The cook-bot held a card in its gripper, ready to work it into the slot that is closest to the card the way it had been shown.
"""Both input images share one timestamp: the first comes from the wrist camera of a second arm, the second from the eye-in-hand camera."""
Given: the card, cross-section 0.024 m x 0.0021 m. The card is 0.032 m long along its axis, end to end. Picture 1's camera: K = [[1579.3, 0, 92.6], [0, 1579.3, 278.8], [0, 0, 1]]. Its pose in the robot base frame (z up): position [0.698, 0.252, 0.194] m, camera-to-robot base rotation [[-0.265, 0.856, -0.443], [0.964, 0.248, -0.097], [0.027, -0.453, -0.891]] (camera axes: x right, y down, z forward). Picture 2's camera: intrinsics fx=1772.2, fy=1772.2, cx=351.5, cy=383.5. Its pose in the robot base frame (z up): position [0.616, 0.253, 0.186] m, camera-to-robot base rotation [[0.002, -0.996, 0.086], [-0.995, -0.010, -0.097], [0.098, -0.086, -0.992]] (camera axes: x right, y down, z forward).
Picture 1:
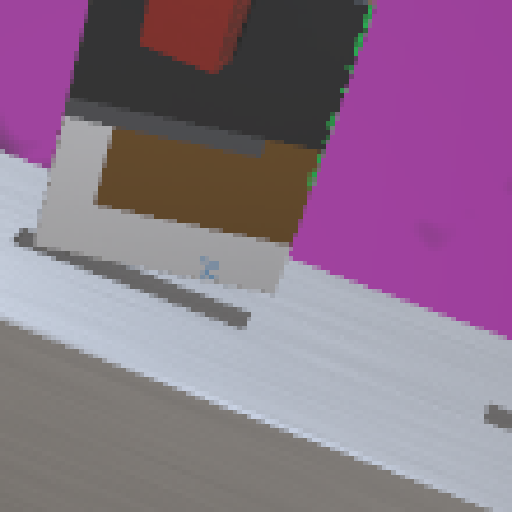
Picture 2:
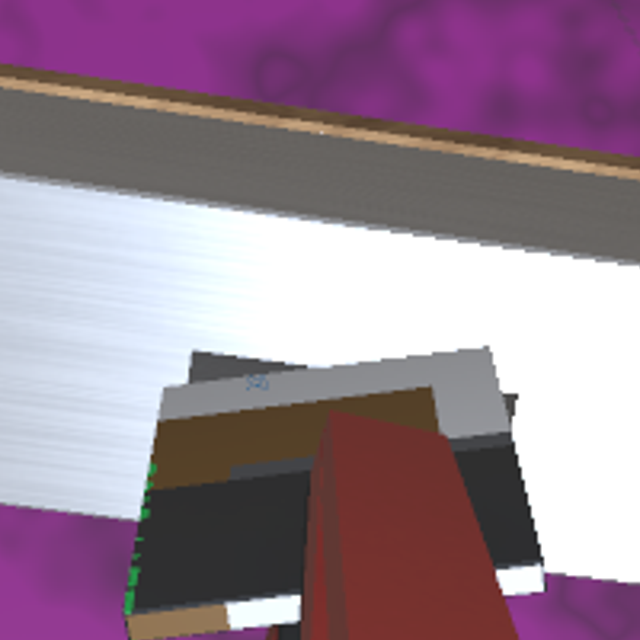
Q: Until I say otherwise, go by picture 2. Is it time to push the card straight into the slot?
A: Not yet. Tilt the card's rear end 2.1° toward the viewer, pivoting on its leading end. Roll it 16.3° clockwise, as seen from its rear end. Move the card 1.8 mm to the right and 2.8 mm away from the viewer. Then push it straight in.
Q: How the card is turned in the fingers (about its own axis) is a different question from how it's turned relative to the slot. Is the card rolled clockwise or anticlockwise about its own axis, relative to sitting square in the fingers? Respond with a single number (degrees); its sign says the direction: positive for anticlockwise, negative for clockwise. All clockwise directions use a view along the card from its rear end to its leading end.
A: 21.2
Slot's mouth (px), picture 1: (130,277)
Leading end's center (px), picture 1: (154,265)
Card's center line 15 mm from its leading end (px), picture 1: (192,135)
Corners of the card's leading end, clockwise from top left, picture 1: (35,234), (273,283), (274,296), (33,246)
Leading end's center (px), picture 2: (328,378)
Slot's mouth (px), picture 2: (353,391)
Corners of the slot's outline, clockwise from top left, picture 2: (191,349), (518,393), (511,431), (186,388)
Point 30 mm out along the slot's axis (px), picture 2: (369,576)
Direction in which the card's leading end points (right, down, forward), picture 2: [-0.02, -0.40, 0.92]
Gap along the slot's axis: 4.2 mm
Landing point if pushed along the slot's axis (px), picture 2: (327,357)
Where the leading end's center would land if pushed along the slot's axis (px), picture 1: (145,298)
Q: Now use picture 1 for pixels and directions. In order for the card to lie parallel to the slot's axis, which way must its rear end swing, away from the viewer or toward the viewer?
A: Toward
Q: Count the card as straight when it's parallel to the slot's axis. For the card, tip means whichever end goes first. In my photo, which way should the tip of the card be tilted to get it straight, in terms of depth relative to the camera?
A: Away from the camera
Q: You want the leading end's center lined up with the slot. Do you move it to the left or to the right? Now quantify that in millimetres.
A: 2.0 mm left
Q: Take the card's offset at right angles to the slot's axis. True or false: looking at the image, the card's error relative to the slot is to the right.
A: True
